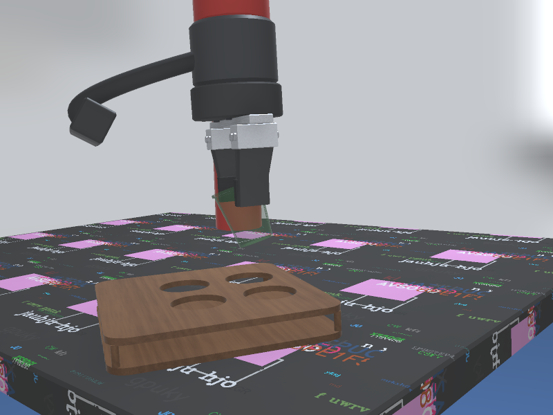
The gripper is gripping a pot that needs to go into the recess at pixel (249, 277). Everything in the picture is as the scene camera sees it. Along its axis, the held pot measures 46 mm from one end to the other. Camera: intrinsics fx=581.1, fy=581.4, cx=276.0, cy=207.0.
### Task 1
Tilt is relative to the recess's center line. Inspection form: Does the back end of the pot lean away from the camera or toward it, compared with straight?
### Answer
The back end leans 7° away from the camera.
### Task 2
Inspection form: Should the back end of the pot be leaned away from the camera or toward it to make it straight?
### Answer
The back end should be leaned 7° toward the camera.
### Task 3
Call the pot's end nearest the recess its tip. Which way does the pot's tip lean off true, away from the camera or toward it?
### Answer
Toward
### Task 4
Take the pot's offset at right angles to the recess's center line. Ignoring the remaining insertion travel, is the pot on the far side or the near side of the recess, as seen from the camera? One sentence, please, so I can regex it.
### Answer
It is on the near side.
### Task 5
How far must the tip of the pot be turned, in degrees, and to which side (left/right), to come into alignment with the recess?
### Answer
17 degrees, left
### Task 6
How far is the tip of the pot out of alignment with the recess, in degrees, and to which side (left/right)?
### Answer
17 degrees, right
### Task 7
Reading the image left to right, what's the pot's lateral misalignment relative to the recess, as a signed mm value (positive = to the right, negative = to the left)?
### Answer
+7.4 mm
